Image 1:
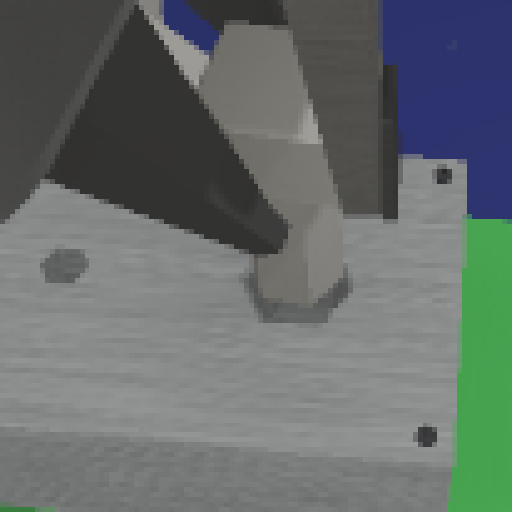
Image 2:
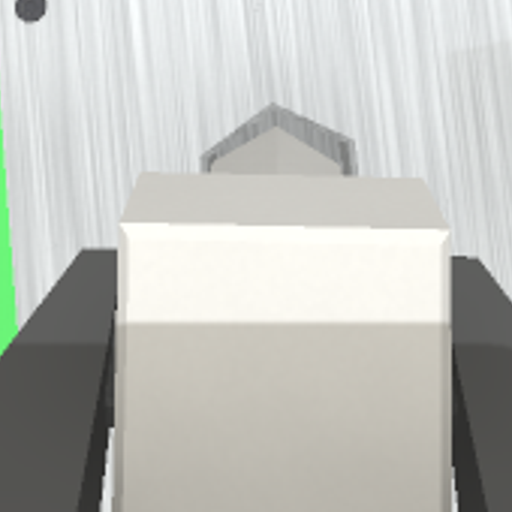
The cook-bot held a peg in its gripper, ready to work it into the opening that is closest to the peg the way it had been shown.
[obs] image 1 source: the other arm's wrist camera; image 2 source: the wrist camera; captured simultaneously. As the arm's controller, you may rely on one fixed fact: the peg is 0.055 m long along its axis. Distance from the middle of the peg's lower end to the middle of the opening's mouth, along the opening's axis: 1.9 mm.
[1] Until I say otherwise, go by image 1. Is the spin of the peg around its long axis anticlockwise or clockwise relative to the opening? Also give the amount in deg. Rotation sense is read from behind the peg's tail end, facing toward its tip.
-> 7° clockwise
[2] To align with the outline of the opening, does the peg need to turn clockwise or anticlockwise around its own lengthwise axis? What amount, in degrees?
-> 7° anticlockwise
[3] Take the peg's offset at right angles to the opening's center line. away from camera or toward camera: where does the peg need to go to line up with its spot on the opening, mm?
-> toward camera, 1.0 mm
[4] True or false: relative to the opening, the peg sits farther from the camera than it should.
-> True
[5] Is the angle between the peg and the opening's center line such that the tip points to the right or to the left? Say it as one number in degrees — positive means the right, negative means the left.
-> 1
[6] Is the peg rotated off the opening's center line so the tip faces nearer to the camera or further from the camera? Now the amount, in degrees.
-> 1° nearer
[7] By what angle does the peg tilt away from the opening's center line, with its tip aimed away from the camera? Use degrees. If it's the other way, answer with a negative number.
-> -1
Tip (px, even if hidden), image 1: (297, 272)
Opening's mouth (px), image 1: (297, 281)
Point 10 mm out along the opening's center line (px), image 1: (295, 252)
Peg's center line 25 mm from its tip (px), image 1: (289, 192)
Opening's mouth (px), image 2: (282, 195)
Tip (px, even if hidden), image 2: (275, 199)
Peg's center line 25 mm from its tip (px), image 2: (277, 268)
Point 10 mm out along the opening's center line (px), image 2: (284, 216)
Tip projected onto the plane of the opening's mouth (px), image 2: (275, 195)
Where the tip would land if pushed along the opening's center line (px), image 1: (297, 278)
